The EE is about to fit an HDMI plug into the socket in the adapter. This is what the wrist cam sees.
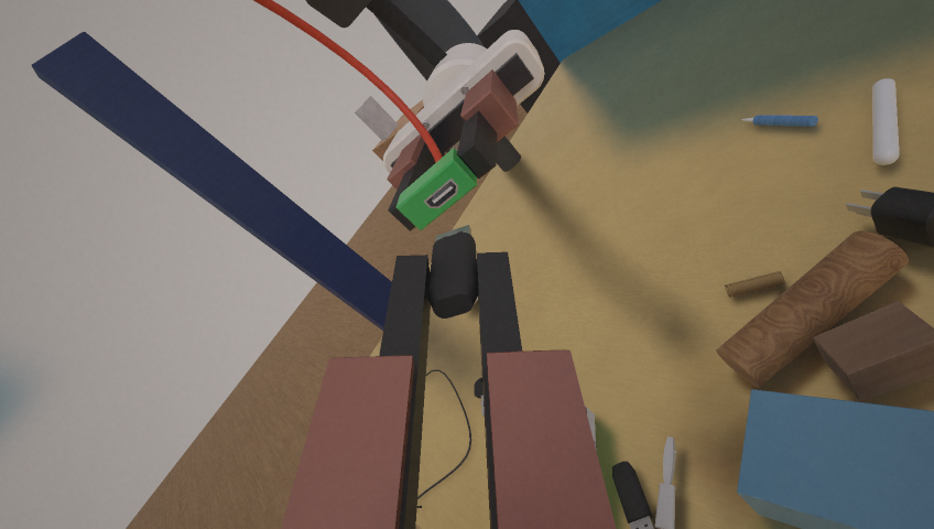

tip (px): (454, 234)
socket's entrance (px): (442, 195)
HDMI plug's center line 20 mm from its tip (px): (453, 261)
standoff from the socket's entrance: 0.024 m
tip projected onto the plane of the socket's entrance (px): (455, 209)
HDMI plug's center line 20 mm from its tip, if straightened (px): (453, 261)
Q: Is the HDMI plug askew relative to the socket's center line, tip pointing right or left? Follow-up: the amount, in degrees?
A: 0 degrees
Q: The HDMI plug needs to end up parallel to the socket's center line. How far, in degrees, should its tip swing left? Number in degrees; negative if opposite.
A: 0
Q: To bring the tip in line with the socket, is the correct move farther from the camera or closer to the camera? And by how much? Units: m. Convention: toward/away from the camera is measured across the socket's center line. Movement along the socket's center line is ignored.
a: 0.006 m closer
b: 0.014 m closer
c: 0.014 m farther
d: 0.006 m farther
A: a
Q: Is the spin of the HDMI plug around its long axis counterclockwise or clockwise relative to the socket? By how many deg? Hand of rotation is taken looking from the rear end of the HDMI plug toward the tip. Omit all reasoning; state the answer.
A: 20 degrees clockwise
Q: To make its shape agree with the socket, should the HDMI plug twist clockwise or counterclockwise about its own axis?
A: counterclockwise
